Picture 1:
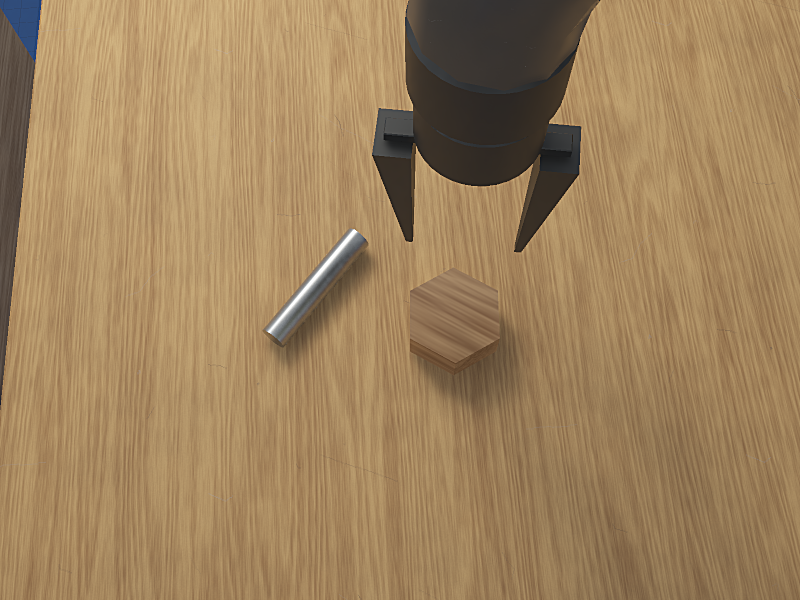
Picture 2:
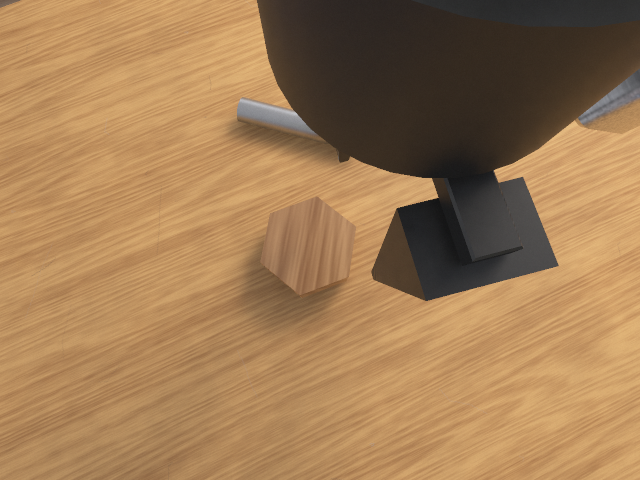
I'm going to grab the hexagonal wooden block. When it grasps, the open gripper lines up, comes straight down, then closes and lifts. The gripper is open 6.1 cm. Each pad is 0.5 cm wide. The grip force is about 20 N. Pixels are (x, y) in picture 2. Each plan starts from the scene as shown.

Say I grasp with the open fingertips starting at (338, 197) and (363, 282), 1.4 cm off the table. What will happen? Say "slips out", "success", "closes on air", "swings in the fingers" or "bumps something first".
slips out

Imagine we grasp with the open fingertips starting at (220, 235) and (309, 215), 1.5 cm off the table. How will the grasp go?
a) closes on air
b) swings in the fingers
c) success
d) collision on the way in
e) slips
d
